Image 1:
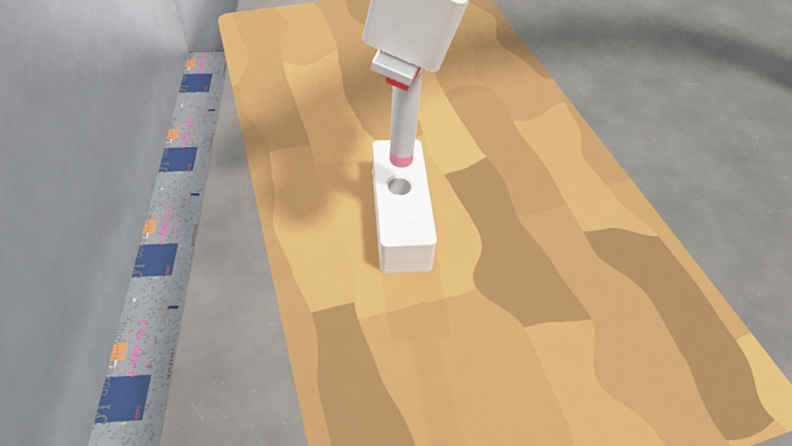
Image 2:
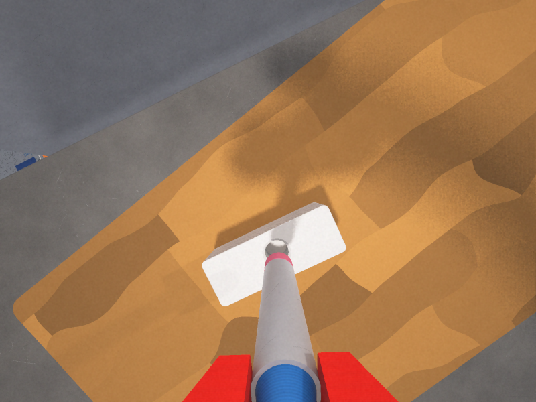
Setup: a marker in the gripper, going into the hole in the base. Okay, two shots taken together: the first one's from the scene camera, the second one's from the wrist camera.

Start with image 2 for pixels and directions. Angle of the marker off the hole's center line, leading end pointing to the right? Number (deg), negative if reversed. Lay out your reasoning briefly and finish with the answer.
Leading end at (278, 265)
50 mm back along its center line: (281, 308)
If it were straight, that would be at (284, 306)
The difference has a component of 3.4 px to the left
At about 2.26 px/mm, that's 3.4 / 2.26 = 1.5 mm
Its tail end leans asin(1.5 / 50) = 2° that way, so its leading end points to the right
So: 2

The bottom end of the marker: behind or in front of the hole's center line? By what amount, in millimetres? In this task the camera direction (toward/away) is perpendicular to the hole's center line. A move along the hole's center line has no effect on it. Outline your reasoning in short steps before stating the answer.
Image 2: leading end at (278, 265), hole at (276, 252)
Image 1: leading end at (401, 159), hole at (399, 185)
Let g be the gap along the axis, d the offset away from image 2's camera, and s the offset to the right in image 2
s ≈ 0.0 mm
In image 2 it looks 8.5 mm out along the axis: 0.3 g + 0.95 d = 8.5
In image 1 it looks 19.5 mm out along the axis: 0.68 g - 0.13 d + 0.72 s = 19.5
Solving: g = 28.7 mm, d = -0.1 mm
So: In front, 0.1 mm
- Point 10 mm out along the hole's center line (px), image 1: (400, 176)
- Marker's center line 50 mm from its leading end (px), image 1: (404, 110)
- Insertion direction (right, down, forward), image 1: [-0.04, 0.62, 0.78]
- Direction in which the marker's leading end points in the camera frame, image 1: [-0.05, 0.60, 0.80]
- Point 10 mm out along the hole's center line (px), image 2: (277, 256)
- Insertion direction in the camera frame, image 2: [0.00, -0.07, 1.00]
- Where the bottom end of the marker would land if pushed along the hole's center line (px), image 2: (276, 252)
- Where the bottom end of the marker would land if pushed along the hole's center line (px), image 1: (399, 185)
